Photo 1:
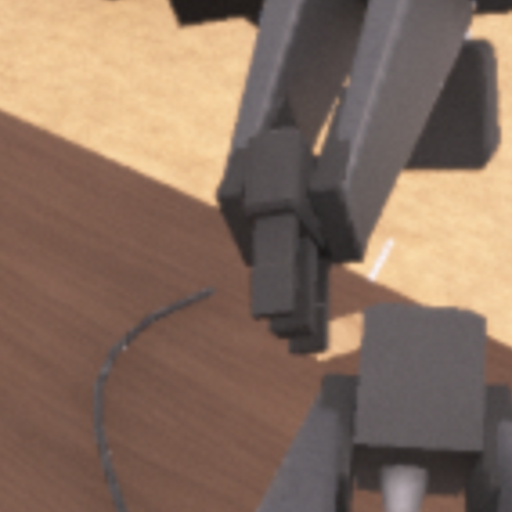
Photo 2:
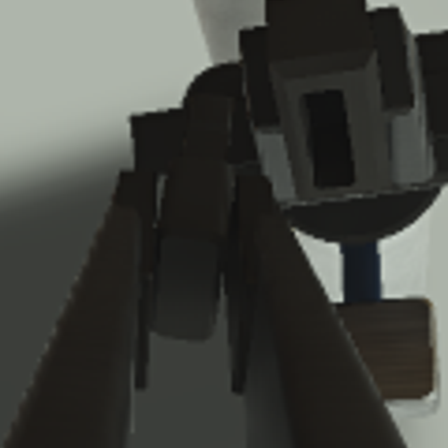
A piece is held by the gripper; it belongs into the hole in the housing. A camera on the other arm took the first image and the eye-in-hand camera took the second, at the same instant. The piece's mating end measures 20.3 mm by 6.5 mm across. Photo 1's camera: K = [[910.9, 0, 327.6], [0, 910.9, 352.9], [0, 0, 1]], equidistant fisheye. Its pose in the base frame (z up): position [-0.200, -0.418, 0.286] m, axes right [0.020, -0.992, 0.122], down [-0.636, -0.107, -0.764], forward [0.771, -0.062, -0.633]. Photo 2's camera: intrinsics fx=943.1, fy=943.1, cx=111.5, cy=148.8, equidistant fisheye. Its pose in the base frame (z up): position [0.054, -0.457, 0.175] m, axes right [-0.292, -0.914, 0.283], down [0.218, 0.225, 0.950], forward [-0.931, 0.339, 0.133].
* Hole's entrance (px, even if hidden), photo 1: (411, 336)
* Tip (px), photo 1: (291, 334)
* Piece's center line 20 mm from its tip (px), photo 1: (294, 221)
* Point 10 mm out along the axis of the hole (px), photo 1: (414, 276)
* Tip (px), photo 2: (209, 138)
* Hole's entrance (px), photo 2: (328, 141)
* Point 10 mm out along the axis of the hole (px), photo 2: (332, 185)
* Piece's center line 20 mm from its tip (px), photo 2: (194, 232)
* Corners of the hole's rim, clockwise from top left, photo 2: (296, 94), (342, 87), (357, 185), (315, 190)
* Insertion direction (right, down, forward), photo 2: [0.11, -0.67, 0.73]
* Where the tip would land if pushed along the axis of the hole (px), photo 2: (209, 134)
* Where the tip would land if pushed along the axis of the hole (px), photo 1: (291, 341)
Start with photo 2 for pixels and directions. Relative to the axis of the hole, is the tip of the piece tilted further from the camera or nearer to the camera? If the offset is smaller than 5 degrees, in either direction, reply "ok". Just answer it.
ok
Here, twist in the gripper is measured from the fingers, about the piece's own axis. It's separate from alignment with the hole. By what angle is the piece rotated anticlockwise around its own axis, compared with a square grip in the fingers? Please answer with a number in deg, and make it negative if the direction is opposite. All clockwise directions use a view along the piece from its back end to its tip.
0
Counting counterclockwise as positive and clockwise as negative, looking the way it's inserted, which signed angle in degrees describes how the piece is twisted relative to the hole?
-16°
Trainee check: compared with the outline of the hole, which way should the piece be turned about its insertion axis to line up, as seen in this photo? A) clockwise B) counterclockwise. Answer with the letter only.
B
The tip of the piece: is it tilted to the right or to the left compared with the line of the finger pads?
Right
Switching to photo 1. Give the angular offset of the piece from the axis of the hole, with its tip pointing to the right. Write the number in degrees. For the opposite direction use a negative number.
4
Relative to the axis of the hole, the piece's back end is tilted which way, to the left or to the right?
Left
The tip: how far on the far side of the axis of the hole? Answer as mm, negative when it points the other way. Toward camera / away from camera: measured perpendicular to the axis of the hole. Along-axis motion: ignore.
5.7
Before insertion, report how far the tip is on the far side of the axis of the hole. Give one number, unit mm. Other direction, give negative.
5.7
